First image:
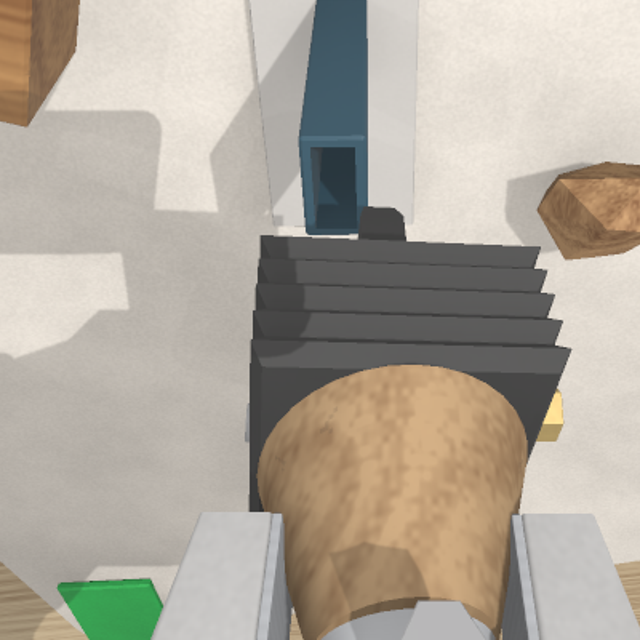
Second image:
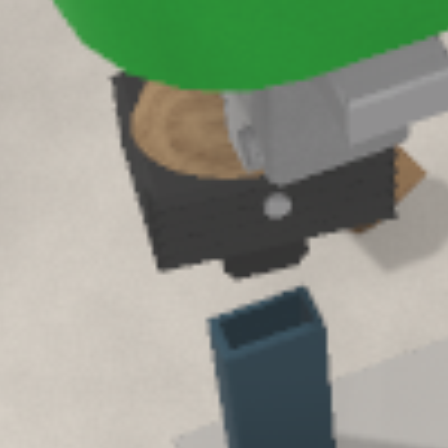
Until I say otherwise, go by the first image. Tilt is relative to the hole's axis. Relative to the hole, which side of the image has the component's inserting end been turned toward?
Left
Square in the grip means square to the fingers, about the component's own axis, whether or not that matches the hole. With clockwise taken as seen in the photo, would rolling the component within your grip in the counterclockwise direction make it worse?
No
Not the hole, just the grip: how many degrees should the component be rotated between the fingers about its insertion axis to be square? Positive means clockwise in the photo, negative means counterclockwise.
-6.3°
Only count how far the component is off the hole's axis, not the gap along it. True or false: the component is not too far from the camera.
False
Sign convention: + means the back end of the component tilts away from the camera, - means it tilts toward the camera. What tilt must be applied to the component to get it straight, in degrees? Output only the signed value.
-1.9
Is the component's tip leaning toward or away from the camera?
It's leaning toward the camera.
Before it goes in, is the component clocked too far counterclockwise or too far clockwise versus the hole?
clockwise
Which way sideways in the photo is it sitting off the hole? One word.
right
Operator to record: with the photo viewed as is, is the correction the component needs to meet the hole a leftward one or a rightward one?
Leftward
